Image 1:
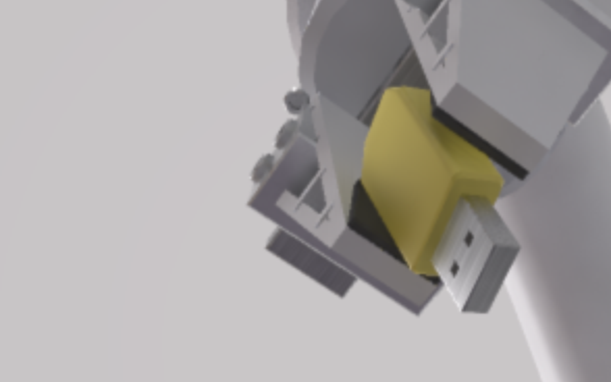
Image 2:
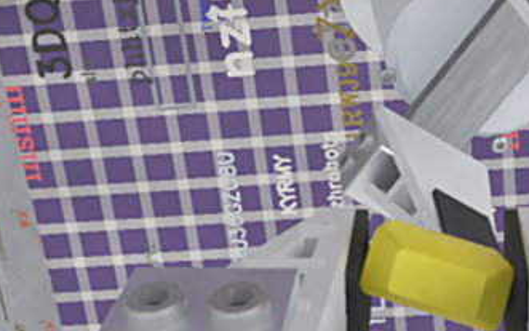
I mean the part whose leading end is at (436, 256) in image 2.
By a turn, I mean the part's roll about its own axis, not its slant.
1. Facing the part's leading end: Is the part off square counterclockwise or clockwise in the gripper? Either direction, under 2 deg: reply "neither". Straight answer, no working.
counterclockwise

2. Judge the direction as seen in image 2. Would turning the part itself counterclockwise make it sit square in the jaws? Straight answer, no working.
yes

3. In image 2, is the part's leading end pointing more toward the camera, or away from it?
away

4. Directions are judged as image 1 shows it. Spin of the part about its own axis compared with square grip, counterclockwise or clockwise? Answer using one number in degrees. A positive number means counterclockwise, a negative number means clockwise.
17

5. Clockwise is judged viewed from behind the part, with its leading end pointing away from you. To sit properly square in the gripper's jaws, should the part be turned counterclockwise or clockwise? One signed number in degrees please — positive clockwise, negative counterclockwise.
-17
